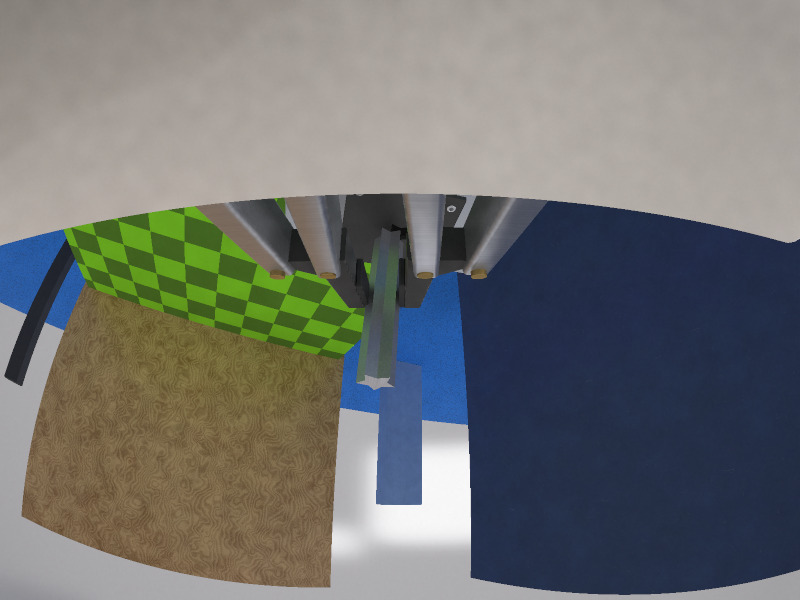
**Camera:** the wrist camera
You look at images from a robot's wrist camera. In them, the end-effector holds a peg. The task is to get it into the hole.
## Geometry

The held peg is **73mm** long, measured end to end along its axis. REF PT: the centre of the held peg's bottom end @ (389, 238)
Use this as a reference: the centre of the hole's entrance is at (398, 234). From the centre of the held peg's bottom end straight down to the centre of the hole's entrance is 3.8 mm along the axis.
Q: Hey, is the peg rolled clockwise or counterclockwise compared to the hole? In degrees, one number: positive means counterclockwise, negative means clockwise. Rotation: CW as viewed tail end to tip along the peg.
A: 4
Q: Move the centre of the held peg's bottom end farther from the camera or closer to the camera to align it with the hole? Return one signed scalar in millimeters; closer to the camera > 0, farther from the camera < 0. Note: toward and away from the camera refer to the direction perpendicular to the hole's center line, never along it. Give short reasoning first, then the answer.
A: Tip at (389, 238), hole at (398, 234)
Gap along the axis ≈ 3.8 mm
Pushed straight in, it lands at (389, 232)
Its miss has a component of 1.3 px closer to the camera
Scale that way ≈ 1.42 px/mm
Offset = 1.3 / 1.42 = 0.9 mm
=> -0.9
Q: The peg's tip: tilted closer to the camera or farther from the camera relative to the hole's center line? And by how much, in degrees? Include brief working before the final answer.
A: Tip at (389, 238)
50 mm back along its center line: (380, 327)
If it were straight, that would be at (385, 332)
The difference has a component of 4.1 px closer to the camera
At about 1.18 px/mm, that's 4.1 / 1.18 = 3.5 mm
Its tail end leans asin(3.5 / 50) = 4° that way, so its tip points farther from the camera
=> farther, 4 deg
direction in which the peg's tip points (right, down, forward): [0.05, -0.80, 0.59]
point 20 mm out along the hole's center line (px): (397, 266)
